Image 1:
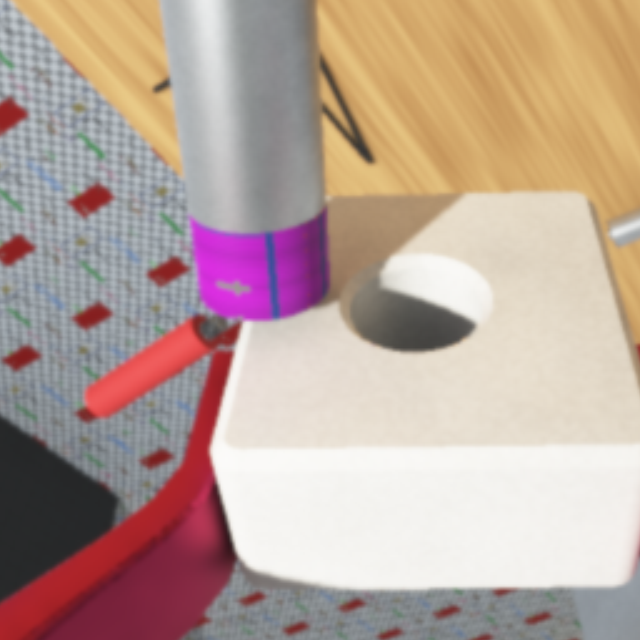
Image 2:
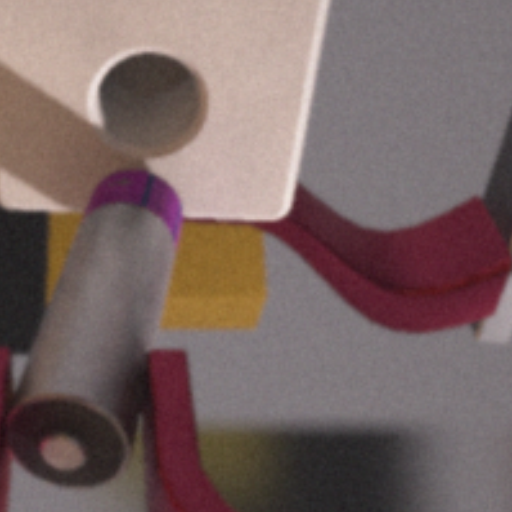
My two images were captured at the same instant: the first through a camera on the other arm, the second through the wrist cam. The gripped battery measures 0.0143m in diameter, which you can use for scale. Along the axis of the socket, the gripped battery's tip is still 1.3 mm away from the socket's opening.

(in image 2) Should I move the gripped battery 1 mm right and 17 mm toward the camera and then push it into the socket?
Not yet. Tilt the gripped battery's back end 7.4° right and 2.2° away from the camera, pivoting on its leading end. Then make that move, and guide it straight in.
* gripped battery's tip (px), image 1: x=265, y=288
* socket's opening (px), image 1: x=415, y=300
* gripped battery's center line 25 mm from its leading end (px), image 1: x=245, y=65
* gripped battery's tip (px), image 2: x=136, y=209
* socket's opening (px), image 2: x=147, y=105
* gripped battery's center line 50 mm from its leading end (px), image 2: x=65, y=446
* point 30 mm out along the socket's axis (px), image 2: x=144, y=224
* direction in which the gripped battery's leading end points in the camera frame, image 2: [0.21, -0.58, 0.79]
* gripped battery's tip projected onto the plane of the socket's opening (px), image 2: x=136, y=205
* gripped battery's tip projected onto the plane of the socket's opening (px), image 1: x=267, y=297
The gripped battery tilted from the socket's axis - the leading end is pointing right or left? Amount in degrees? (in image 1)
left, 3.1°
